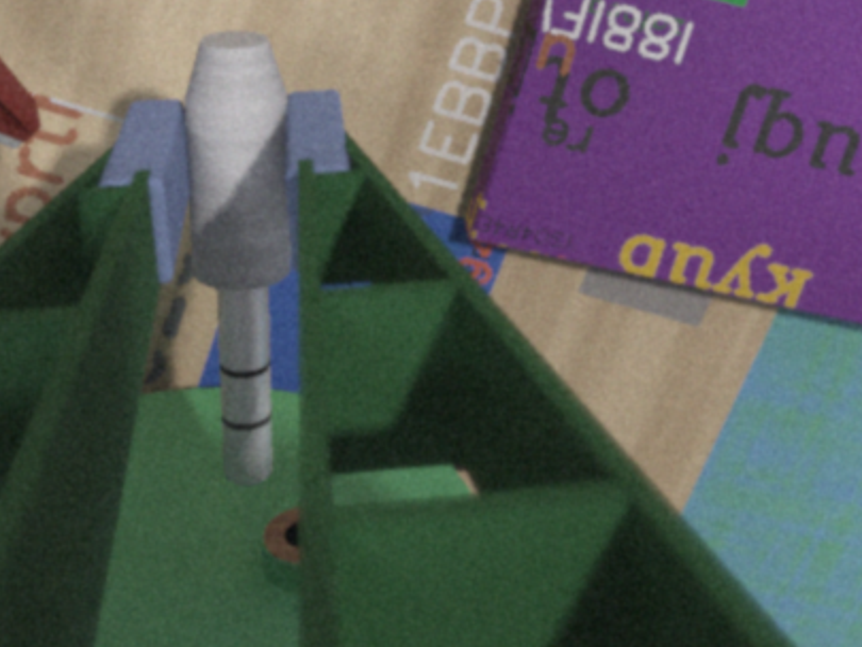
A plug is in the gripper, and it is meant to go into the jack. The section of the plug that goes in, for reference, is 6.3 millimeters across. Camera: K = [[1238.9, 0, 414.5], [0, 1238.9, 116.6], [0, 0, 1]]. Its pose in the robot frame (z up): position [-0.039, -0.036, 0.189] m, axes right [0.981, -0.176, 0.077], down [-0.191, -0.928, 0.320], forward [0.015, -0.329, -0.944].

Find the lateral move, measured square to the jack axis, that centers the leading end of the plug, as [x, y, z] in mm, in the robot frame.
[7.5, -1.2, 1.9]
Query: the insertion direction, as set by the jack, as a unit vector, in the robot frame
[-0.16, -0.99, 0.00]
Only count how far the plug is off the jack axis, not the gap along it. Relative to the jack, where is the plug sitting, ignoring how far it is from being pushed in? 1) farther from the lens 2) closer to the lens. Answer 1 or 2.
1
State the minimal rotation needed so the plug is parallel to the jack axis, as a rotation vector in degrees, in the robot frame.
[0, 0, 2]
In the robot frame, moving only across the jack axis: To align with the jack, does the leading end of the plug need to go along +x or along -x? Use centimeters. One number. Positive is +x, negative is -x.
0.75
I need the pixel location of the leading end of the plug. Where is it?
(248, 476)
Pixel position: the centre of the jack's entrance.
(308, 533)
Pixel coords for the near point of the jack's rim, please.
(310, 549)
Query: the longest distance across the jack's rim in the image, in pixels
50 px
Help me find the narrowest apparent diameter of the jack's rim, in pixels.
31 px
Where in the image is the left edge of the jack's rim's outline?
(283, 536)
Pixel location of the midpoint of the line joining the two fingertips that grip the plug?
(238, 139)
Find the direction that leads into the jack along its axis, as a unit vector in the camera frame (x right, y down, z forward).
[0.01, 0.95, 0.32]
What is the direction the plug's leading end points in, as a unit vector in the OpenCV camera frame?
[-0.02, 0.95, 0.32]
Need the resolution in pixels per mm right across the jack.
7.6
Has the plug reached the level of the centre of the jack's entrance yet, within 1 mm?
No
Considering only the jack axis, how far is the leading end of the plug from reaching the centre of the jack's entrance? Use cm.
0.80 cm
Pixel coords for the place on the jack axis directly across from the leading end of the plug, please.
(306, 482)
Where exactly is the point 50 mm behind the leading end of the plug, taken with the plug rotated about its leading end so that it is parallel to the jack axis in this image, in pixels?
(223, 115)
